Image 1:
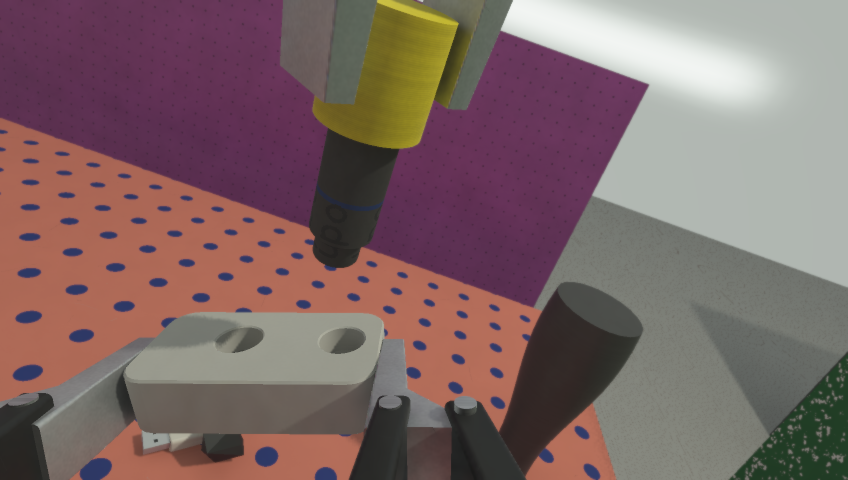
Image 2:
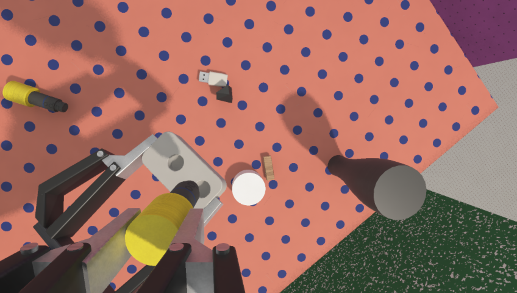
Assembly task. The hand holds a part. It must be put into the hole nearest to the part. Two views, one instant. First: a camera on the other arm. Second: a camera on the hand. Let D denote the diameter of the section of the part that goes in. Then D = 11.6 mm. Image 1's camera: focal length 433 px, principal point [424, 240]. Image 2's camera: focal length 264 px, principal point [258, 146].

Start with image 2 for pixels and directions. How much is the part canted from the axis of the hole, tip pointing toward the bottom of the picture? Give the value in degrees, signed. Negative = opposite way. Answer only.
-20.8
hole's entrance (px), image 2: [201, 189]
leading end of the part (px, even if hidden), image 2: [189, 188]
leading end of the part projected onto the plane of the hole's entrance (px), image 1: [341, 338]
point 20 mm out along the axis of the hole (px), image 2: [192, 189]
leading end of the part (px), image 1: [335, 253]
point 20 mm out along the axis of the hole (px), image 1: [337, 273]
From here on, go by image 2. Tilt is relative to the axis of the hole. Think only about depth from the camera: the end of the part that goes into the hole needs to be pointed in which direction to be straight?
Toward the camera
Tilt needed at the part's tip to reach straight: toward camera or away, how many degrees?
Toward, 4.6°
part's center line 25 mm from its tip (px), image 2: [178, 205]
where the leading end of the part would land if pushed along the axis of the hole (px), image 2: [201, 188]
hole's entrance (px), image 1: [341, 339]
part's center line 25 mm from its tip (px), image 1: [356, 167]
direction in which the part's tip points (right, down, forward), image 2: [0.00, -0.20, 0.98]
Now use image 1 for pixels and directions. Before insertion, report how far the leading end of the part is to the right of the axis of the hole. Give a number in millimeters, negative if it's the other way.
-0.1
